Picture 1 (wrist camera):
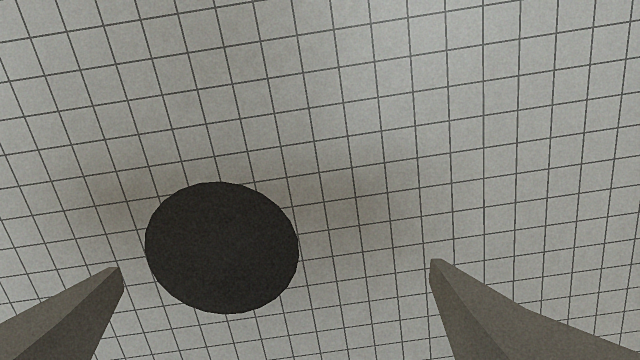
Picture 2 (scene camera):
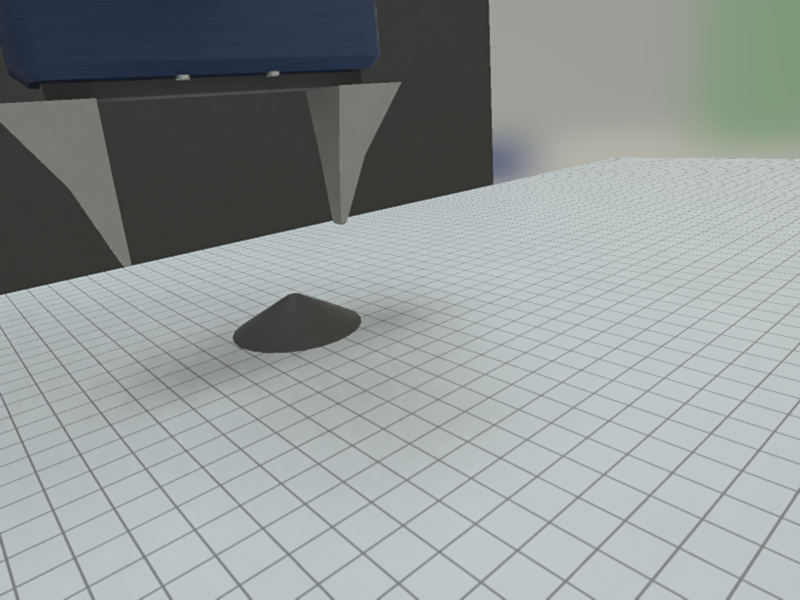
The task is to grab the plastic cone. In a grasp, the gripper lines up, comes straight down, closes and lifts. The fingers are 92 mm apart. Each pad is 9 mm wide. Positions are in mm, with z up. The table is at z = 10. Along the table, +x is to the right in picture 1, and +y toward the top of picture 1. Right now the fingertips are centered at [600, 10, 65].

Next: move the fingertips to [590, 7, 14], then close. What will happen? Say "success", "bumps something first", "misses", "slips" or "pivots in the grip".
slips

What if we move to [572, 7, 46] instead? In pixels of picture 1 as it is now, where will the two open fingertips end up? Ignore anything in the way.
[61, 253] and [332, 247]

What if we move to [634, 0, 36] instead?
[248, 255] and [493, 249]
